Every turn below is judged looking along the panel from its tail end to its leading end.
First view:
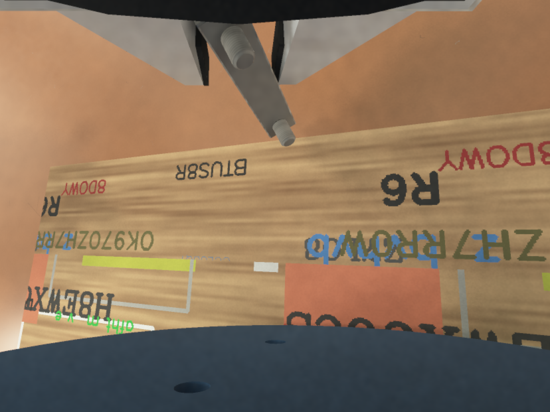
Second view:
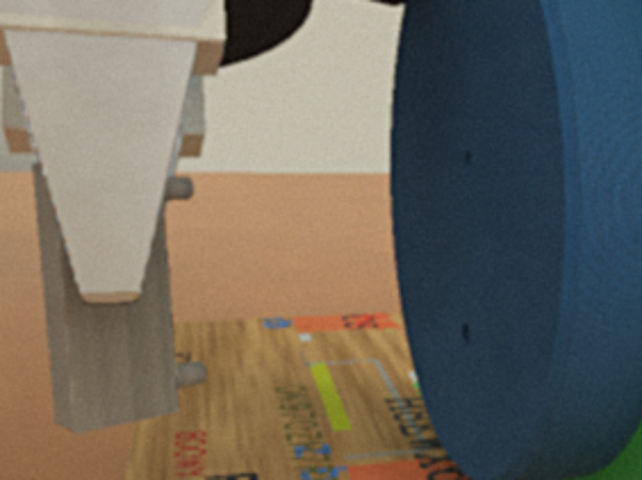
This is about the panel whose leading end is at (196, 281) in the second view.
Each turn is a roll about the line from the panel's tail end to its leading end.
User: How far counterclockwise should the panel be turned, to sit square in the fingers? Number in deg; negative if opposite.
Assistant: 22.1
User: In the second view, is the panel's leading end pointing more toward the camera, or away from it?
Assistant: Away
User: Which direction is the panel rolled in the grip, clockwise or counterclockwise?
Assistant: Clockwise
